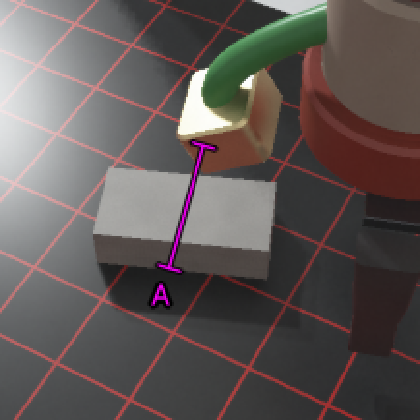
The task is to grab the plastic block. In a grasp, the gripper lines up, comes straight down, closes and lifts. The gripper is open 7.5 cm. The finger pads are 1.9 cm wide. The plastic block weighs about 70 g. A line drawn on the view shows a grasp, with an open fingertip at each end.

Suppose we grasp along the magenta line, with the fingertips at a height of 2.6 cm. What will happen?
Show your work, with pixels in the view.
Open fingertips: (169, 268) and (203, 145)
Way in: clear.
Between the pads: nothing. They close 0.3 cm short of it.
Answer: The fingers miss it, and close on air.
